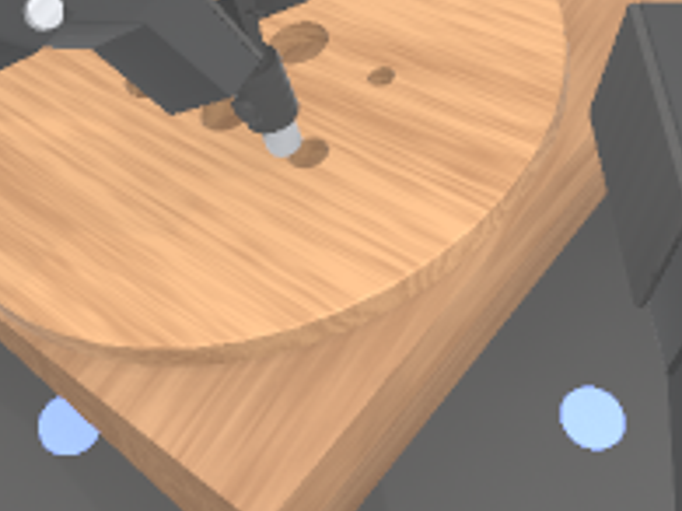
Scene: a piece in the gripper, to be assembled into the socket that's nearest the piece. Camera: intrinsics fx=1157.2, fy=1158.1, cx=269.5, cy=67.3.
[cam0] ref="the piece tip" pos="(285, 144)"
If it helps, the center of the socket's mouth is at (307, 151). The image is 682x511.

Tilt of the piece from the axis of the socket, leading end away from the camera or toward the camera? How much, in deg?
toward, 1°

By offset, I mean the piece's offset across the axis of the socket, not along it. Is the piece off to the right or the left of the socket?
It's off to the left.

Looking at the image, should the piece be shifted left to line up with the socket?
No
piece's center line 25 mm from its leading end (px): (237, 29)
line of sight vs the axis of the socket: 45°
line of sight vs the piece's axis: 47°
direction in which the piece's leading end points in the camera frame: [0.29, 0.71, 0.64]
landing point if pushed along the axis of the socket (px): (289, 155)
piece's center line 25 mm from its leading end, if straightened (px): (241, 28)
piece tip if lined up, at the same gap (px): (303, 140)
